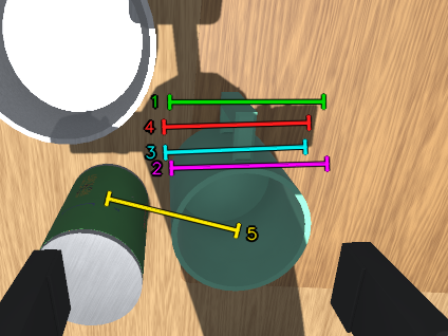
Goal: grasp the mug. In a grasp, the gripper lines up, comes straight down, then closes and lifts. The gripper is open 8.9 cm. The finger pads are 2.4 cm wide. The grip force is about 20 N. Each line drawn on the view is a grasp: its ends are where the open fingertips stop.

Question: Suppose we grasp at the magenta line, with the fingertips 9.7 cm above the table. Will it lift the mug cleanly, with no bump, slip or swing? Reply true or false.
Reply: false
